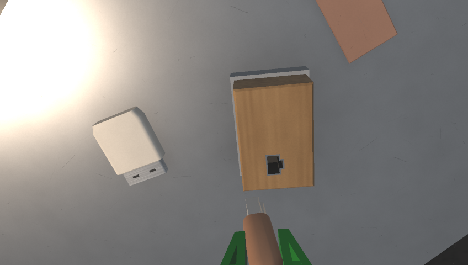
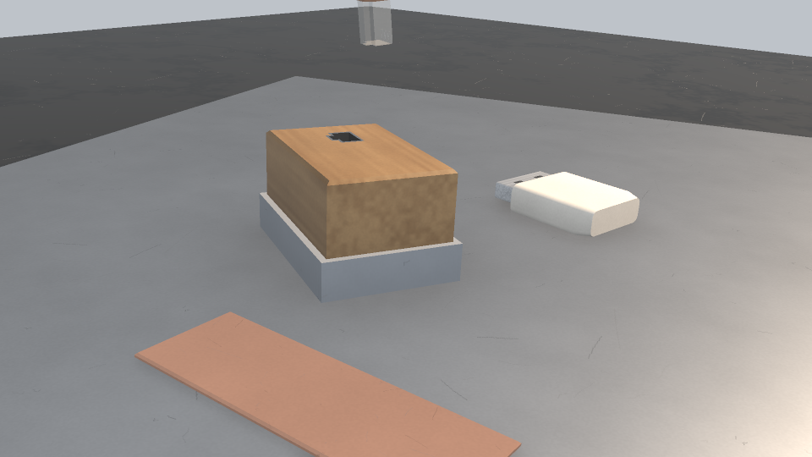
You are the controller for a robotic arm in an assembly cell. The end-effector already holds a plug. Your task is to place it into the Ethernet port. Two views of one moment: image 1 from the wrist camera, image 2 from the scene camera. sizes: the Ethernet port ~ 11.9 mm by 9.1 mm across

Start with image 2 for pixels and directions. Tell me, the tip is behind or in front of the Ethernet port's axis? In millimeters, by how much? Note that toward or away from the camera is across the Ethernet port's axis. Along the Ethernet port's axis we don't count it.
behind, 11.3 mm
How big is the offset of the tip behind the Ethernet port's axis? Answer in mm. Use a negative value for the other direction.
11.3
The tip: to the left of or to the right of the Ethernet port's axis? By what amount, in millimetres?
right, 10.3 mm
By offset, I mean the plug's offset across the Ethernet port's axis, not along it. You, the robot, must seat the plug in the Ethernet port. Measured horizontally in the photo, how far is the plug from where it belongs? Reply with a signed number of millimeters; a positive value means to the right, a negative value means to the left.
+10.3 mm
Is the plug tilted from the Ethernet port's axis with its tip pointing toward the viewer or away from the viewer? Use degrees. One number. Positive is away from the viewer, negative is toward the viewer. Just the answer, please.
2
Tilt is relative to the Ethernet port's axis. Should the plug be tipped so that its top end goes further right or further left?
right
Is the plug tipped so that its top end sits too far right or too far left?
left
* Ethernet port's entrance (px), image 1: (273, 165)
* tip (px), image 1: (252, 206)
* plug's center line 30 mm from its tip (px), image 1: (262, 248)
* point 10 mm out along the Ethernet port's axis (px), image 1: (275, 173)
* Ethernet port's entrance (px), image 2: (345, 136)
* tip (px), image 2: (377, 42)
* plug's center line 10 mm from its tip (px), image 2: (375, 13)
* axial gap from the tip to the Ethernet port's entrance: 31.6 mm
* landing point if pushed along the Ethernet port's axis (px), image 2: (374, 130)
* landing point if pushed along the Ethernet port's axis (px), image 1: (250, 176)
